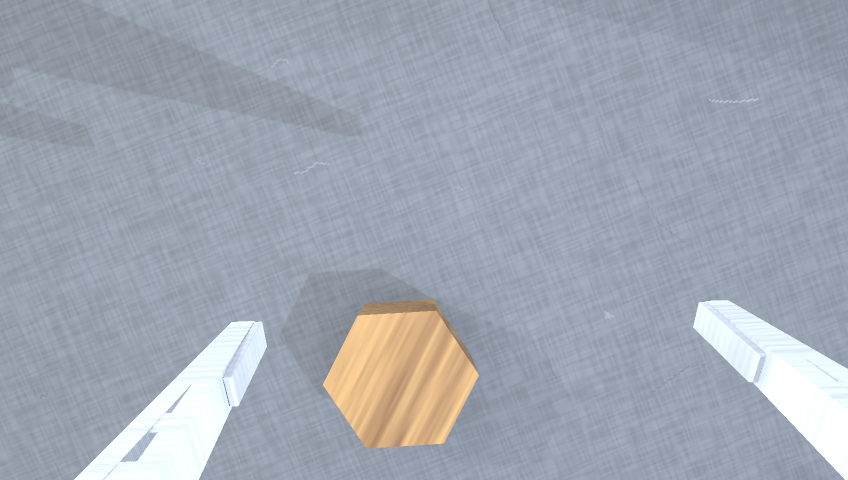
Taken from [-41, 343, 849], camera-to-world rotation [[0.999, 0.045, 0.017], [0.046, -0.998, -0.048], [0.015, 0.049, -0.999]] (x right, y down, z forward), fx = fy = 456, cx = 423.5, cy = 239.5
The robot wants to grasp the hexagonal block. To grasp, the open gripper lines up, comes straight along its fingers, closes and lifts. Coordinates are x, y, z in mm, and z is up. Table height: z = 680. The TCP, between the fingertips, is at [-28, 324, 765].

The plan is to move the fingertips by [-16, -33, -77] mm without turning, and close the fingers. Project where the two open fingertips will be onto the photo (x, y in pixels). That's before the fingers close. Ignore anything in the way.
[289, 369] and [514, 358]

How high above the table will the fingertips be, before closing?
7 mm

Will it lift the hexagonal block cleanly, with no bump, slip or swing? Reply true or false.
true

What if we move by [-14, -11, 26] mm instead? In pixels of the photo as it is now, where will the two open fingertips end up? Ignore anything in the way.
[88, 459] and [703, 429]

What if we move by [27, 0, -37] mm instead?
[410, 303] and [710, 289]

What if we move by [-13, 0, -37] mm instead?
[264, 296] and [565, 283]
